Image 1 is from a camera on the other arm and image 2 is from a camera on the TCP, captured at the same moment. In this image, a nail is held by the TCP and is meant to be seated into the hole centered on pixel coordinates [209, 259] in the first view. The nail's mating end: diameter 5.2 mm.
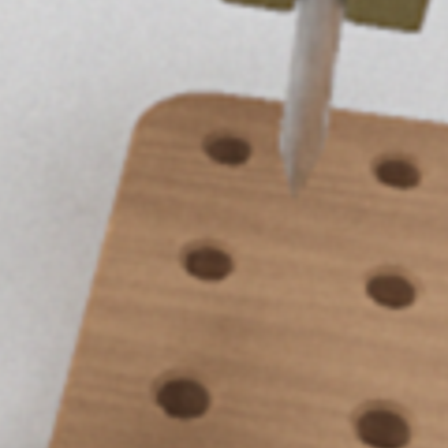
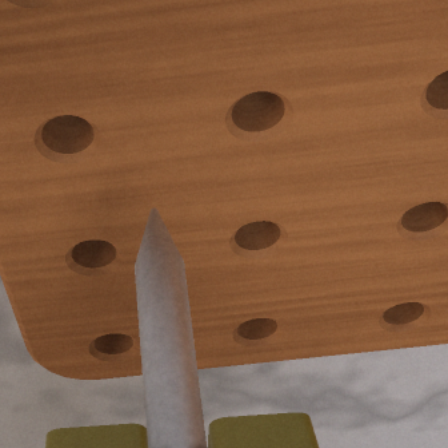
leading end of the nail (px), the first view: [294, 196]
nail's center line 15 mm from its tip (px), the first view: [308, 97]
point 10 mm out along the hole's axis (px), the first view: [215, 199]
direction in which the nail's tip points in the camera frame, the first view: [-0.03, 0.78, 0.62]
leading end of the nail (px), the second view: [153, 210]
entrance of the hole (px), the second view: [67, 139]
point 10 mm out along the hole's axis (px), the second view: [68, 201]
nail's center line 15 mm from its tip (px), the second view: [165, 324]
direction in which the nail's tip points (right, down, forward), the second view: [-0.05, -0.75, 0.66]
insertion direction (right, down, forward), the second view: [-0.05, -0.75, 0.66]
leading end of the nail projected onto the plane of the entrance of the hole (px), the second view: [146, 132]
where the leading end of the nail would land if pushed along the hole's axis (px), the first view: [283, 271]
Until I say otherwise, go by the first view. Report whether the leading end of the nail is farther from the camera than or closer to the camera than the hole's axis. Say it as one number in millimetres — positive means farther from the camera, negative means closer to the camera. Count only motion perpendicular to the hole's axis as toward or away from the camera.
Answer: -0.5
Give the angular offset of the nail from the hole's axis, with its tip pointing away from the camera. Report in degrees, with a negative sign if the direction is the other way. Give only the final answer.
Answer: 0
